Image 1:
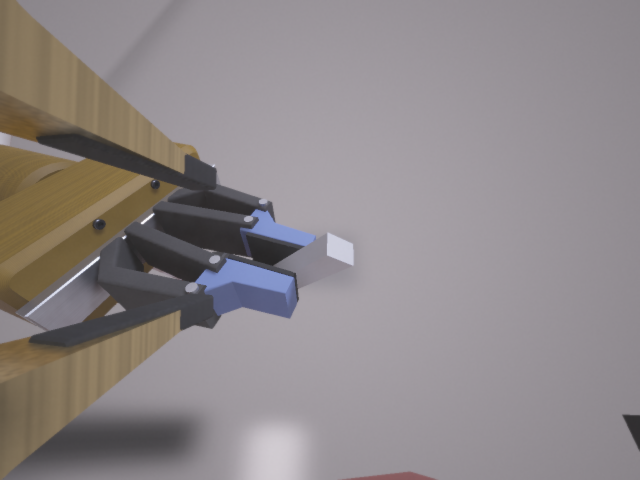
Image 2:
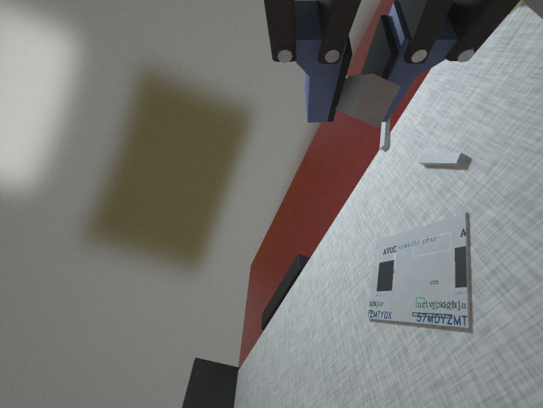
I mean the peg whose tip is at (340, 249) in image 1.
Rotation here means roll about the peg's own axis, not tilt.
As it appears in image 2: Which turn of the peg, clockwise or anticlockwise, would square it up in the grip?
anticlockwise
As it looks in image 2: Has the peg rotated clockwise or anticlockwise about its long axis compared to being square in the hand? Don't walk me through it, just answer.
clockwise
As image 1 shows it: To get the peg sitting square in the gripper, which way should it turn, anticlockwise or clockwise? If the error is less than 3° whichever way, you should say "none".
clockwise
